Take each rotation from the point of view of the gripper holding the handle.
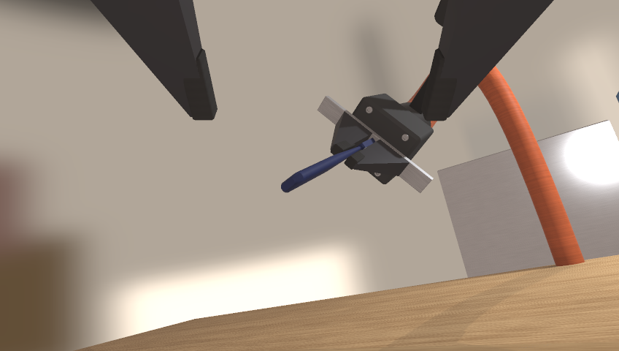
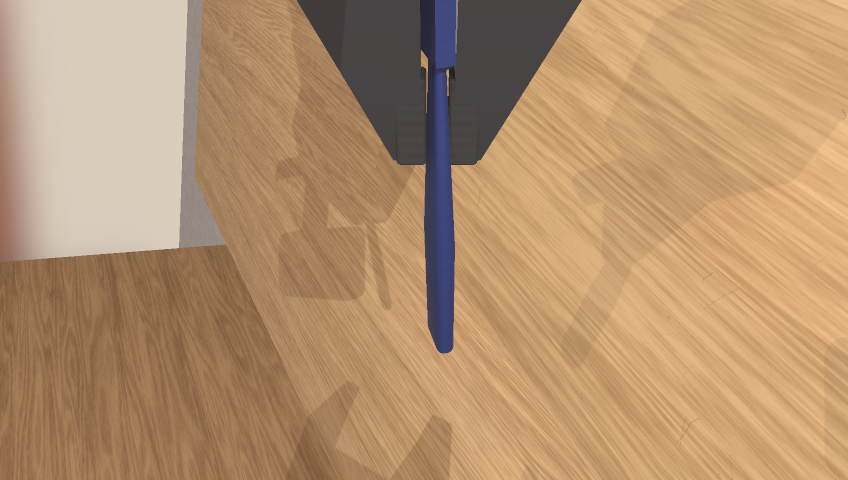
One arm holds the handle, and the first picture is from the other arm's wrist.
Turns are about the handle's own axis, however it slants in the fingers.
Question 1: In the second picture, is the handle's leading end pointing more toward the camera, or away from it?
away
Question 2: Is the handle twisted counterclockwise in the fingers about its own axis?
yes
